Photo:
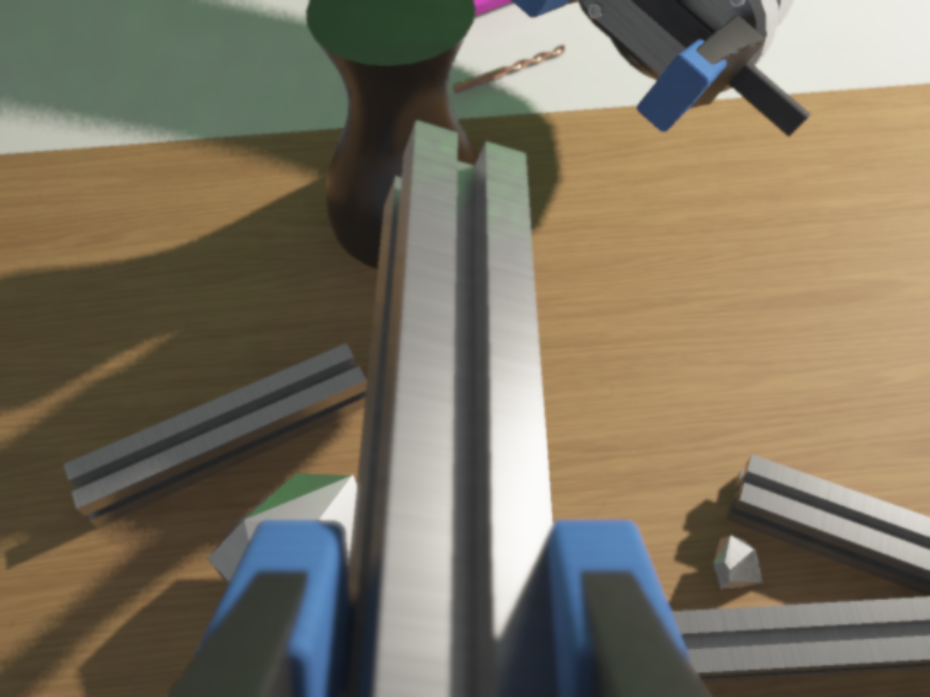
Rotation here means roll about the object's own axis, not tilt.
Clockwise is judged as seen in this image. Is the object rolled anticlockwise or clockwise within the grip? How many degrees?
Clockwise, 20 deg
